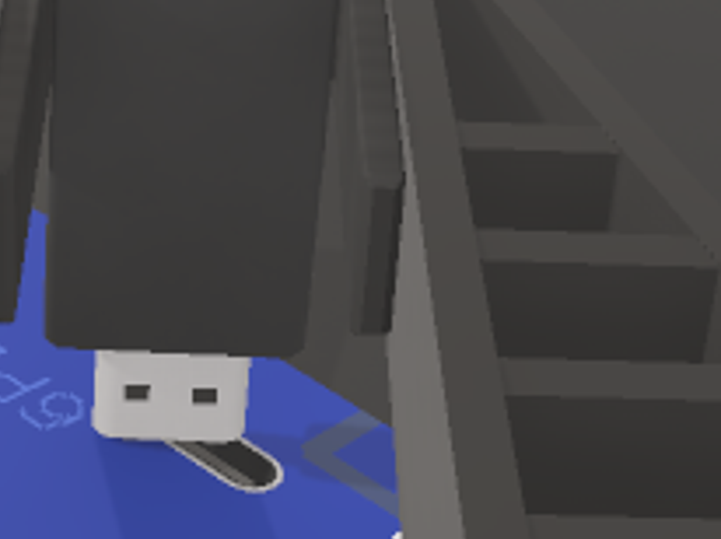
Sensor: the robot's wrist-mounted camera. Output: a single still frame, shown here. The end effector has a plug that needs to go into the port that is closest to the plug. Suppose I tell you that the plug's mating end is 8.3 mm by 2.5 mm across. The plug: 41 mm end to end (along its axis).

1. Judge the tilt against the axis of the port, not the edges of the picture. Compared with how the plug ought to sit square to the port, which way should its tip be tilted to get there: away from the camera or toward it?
Toward it

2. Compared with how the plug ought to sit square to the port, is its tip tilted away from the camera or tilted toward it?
Away from the camera

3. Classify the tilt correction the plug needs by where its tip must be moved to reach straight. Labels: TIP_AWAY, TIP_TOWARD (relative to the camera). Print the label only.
TIP_TOWARD

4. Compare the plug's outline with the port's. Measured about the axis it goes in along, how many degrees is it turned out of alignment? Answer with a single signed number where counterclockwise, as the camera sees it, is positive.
+41 degrees

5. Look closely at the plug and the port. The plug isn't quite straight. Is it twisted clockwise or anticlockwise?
anticlockwise

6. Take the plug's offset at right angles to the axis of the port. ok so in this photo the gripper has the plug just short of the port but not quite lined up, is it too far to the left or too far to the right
too far to the left

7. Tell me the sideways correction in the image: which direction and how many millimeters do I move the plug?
Right, 2.3 mm

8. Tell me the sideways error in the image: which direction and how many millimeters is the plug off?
Left, 2.3 mm

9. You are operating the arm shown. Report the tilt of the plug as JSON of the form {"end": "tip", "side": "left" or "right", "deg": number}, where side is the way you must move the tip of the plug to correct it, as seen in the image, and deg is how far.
{"end": "tip", "side": "left", "deg": 6}

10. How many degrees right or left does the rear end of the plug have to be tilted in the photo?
6° right.

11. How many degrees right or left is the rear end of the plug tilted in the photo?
6° left.
